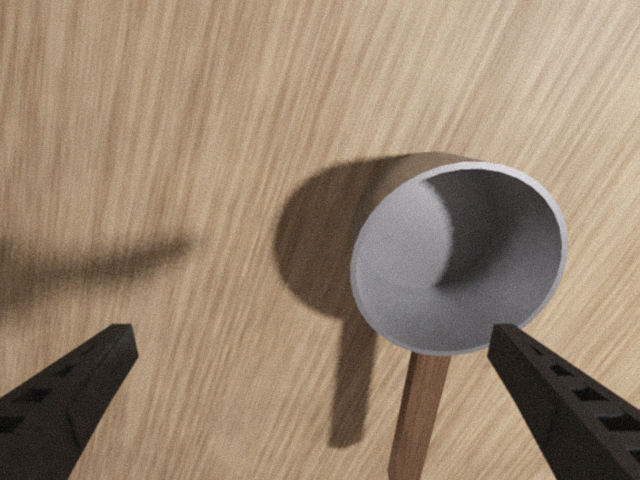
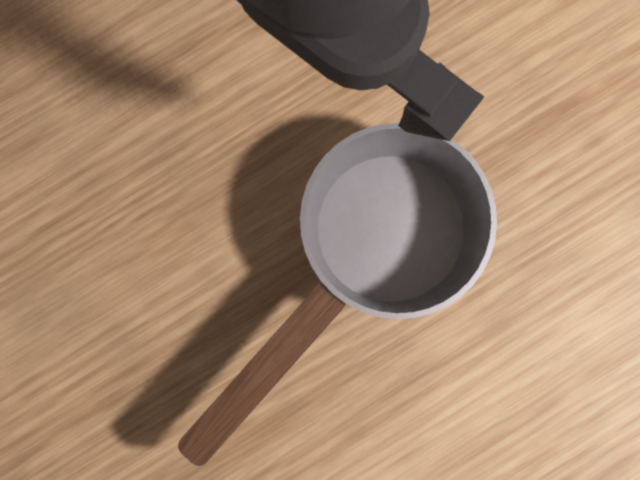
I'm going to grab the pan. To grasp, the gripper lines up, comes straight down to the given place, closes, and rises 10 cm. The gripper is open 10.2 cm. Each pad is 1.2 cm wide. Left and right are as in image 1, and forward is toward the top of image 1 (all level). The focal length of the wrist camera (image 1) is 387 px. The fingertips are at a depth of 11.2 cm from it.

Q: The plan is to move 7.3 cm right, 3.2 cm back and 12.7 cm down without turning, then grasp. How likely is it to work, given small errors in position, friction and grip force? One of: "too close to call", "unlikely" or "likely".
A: too close to call

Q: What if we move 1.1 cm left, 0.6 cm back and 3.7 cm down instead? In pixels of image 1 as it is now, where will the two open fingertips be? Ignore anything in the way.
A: (151, 292) and (419, 292)

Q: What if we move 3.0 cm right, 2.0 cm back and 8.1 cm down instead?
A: (272, 271) and (475, 271)
